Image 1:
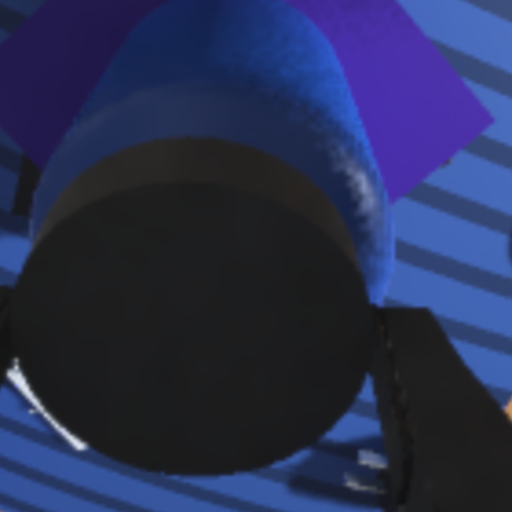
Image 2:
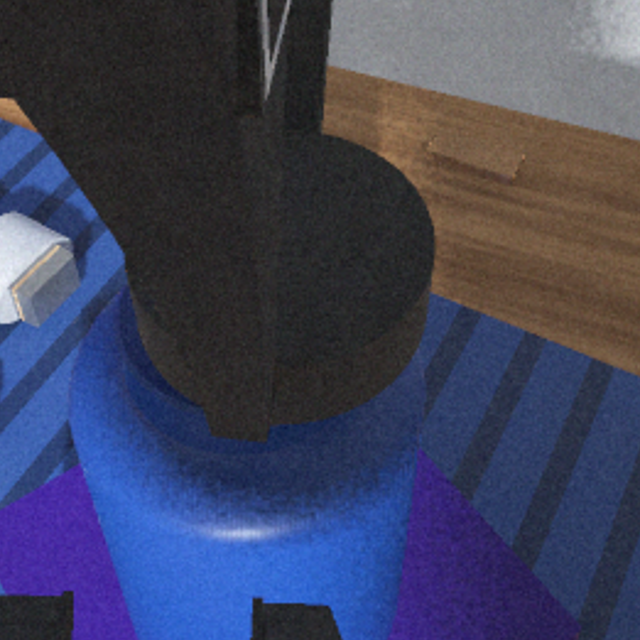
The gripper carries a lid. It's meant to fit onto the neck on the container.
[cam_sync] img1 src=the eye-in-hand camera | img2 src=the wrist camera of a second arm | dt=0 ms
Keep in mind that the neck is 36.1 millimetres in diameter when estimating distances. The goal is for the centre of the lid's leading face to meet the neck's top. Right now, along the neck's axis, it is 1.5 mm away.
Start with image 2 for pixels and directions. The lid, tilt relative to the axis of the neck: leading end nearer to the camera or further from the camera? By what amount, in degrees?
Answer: 2° further

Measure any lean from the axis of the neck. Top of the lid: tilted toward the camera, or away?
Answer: Toward

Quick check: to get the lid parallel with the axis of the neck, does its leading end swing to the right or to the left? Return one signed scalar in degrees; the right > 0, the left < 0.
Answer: 0

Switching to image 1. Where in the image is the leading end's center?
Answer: [195, 286]

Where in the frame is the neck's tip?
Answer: [204, 318]

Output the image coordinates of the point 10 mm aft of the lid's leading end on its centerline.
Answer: [192, 330]

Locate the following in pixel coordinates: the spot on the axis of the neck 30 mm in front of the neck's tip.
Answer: [188, 477]

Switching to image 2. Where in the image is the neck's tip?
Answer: [240, 306]

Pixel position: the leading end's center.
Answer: [281, 297]

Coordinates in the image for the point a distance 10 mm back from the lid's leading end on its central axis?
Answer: [279, 252]

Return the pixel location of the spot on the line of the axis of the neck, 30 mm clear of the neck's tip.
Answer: [227, 152]

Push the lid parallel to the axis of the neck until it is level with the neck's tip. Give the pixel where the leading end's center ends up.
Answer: [281, 304]

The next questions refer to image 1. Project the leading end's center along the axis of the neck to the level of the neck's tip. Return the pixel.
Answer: [196, 280]
